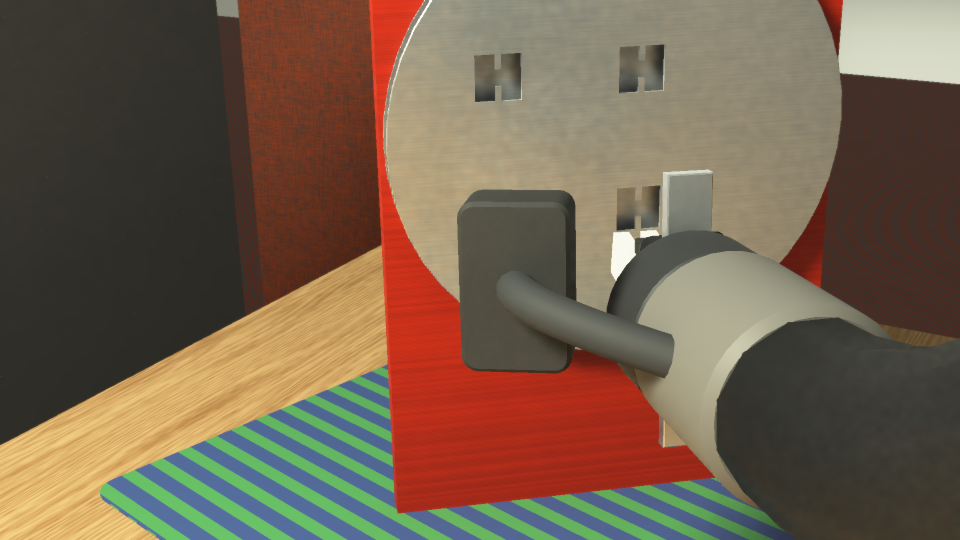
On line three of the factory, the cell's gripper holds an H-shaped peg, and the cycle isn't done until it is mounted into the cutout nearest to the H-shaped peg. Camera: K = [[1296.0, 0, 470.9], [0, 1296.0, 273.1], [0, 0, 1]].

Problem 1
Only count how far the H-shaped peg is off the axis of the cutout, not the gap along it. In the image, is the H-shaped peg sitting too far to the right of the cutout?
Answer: No
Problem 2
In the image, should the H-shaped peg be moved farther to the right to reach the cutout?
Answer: Yes
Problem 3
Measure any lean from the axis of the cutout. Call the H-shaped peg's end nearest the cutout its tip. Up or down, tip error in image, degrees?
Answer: Up 6°
